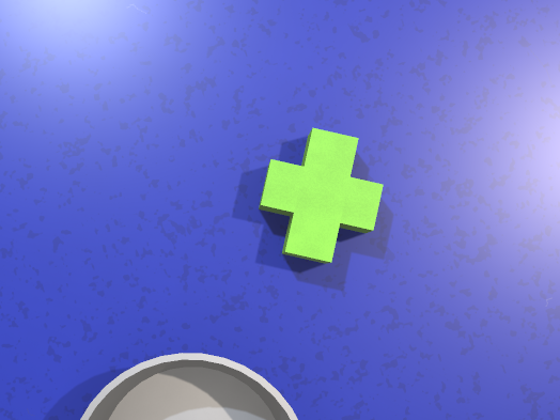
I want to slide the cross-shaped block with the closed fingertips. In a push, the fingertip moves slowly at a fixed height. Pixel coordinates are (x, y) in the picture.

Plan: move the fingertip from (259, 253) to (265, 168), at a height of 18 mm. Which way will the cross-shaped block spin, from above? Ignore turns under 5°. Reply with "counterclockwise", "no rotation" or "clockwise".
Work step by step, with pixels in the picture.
In the picture, it goes mostly up.
The center of mass is at (319, 197).
The push's line passes left of the center of mass.
Pushing up, left of the center of mass, turns it clockwise.
Answer: clockwise
